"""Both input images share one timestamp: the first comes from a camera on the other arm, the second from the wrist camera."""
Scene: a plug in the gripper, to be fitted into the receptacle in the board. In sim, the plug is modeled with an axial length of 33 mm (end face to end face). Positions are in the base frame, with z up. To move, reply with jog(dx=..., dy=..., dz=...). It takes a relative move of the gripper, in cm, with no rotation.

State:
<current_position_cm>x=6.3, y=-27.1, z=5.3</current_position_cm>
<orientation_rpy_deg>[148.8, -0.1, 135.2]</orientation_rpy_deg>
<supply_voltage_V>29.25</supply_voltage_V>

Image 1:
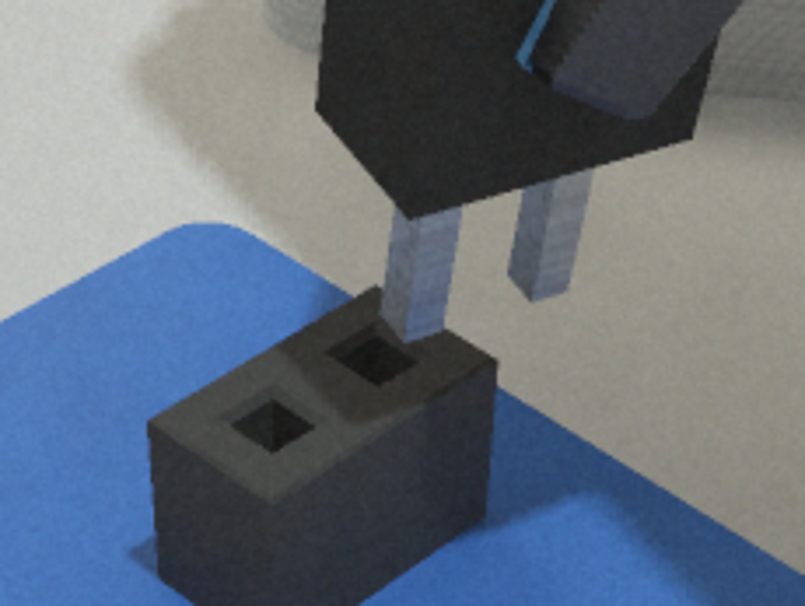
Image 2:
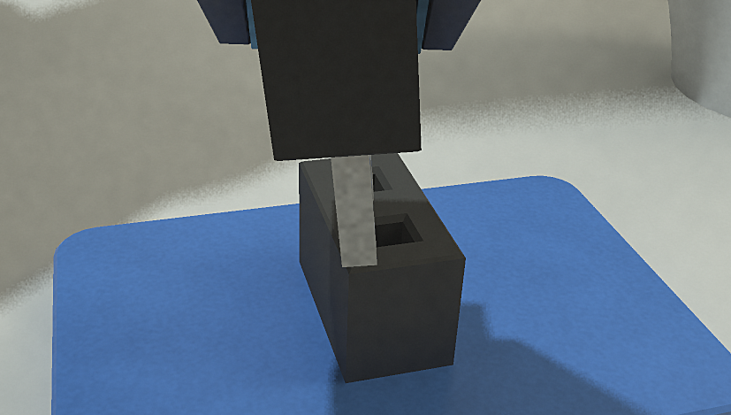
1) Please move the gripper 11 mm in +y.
jog(dx=0.0, dy=1.1, dz=0.0)
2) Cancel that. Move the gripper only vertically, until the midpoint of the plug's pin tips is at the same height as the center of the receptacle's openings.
jog(dx=0.0, dy=0.0, dz=-0.5)
